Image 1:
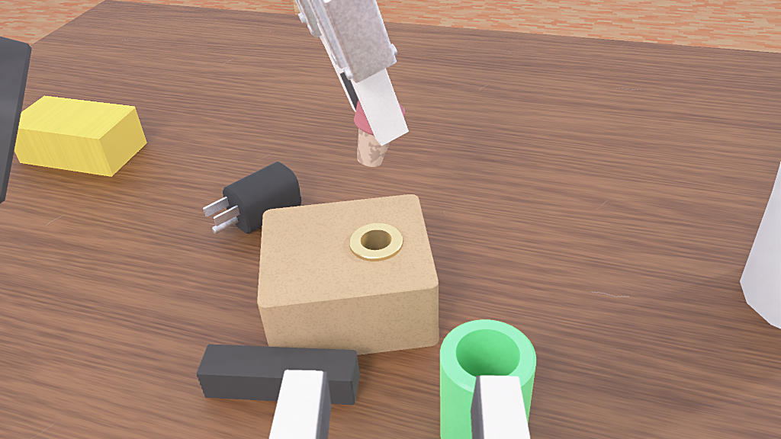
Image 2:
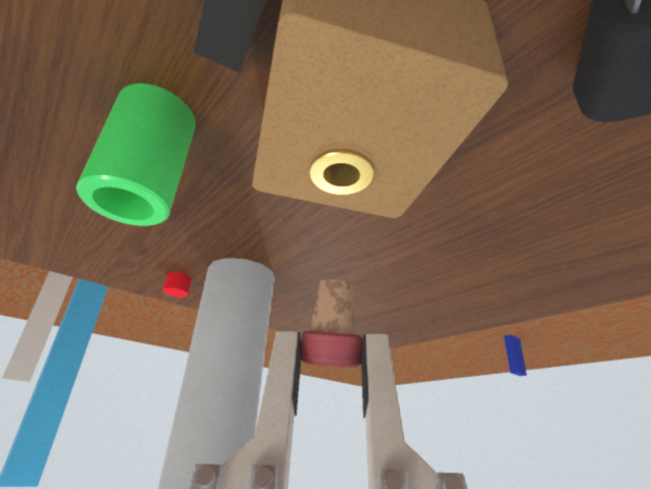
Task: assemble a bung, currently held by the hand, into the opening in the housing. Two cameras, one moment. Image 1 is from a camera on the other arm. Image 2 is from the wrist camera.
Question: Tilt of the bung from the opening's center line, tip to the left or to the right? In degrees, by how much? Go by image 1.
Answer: 16° left
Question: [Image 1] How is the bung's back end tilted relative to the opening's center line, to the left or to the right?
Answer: Right
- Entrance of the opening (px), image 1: (376, 239)
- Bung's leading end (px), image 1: (369, 160)
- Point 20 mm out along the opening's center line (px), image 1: (373, 209)
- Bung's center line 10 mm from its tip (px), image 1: (373, 141)
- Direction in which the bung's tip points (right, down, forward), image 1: [-0.21, 0.80, 0.55]
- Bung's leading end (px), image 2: (336, 282)
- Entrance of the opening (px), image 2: (341, 175)
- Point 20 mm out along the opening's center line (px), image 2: (339, 214)
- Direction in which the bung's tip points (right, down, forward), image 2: [0.07, -0.97, 0.22]
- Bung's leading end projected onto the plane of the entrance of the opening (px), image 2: (340, 175)
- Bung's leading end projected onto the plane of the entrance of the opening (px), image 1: (376, 240)
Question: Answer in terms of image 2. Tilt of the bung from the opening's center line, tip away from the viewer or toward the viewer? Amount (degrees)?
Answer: 16° toward
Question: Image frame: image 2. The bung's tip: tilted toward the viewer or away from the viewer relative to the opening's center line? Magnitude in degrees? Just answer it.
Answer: 16° toward
